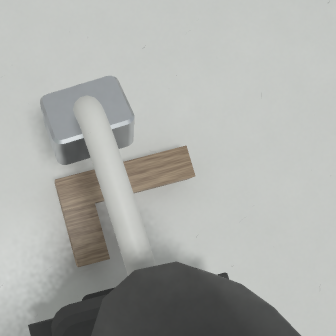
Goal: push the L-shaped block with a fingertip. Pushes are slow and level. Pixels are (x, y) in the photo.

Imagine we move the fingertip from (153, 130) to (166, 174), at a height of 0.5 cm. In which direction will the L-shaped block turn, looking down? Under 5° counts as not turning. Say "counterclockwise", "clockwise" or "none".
clockwise
